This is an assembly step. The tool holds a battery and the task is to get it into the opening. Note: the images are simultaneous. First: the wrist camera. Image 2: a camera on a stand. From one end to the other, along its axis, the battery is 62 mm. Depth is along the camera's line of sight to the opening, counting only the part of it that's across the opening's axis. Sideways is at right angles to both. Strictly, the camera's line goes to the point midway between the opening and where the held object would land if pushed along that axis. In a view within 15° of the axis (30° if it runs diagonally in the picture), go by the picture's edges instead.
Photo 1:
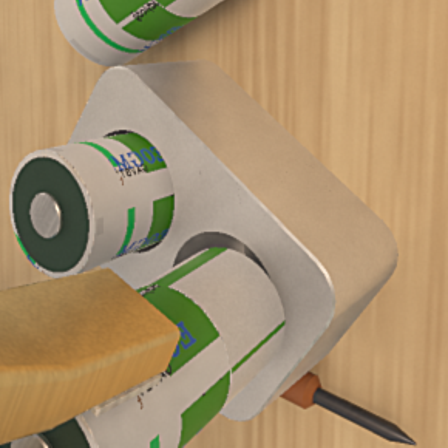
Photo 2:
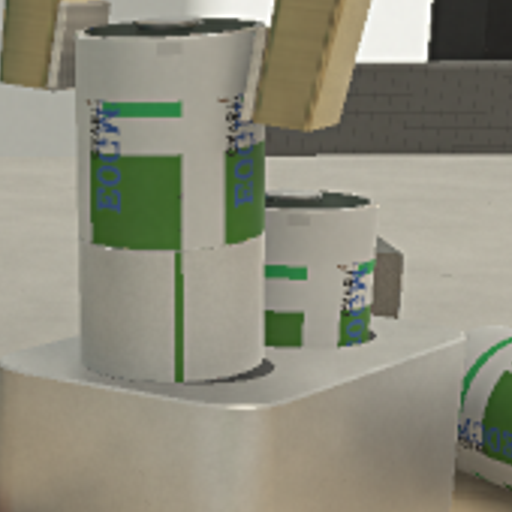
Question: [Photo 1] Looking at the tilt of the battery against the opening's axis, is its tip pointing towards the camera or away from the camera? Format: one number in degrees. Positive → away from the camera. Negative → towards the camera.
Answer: 1
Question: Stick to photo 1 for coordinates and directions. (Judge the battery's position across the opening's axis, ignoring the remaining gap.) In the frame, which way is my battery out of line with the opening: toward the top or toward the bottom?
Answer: bottom
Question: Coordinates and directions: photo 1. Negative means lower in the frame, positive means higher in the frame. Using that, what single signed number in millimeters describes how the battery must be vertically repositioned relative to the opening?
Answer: +3.4 mm
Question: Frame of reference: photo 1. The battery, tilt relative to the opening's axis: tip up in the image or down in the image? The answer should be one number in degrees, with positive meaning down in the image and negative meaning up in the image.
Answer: -5
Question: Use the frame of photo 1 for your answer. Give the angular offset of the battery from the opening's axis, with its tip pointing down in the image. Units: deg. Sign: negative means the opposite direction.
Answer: -5
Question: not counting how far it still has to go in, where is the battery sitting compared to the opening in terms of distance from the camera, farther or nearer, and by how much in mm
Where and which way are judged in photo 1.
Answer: nearer, 2.4 mm
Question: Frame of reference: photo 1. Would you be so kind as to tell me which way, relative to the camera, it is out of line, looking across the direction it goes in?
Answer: Toward the camera
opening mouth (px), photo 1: (221, 298)
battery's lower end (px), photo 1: (230, 308)
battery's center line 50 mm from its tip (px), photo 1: (84, 421)
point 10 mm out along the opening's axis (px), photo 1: (196, 312)
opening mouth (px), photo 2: (175, 361)
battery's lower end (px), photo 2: (170, 359)
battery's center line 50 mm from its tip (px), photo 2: (169, 89)
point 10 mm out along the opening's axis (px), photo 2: (178, 309)
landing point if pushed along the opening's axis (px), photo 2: (170, 366)
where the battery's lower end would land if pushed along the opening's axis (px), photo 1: (233, 306)
